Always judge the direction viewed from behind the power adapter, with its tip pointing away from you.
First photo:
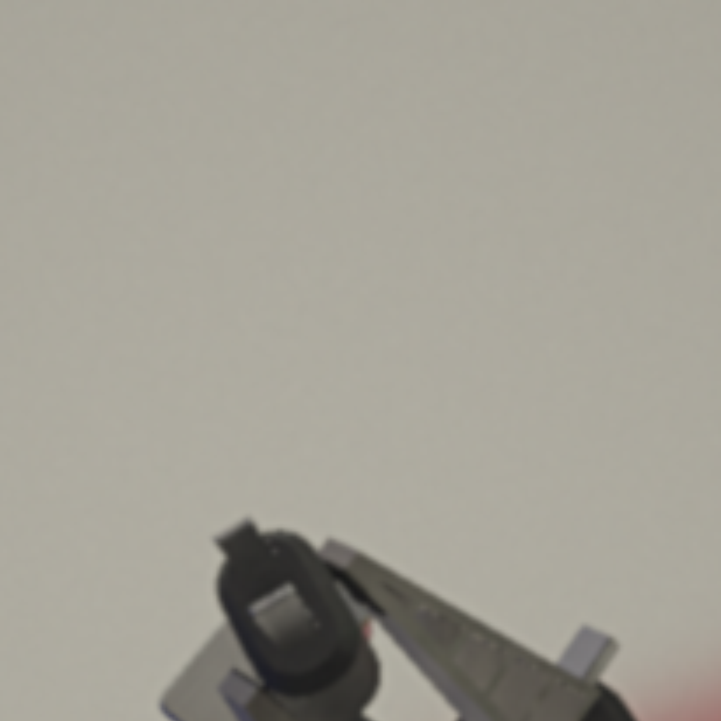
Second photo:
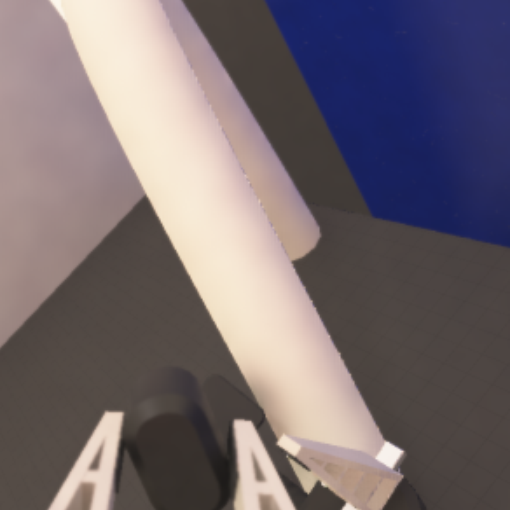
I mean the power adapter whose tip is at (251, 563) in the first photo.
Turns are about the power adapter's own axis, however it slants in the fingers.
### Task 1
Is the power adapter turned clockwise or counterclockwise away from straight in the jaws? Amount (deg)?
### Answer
counterclockwise, 25°

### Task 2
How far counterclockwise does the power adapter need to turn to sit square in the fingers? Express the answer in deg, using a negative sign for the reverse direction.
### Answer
-25
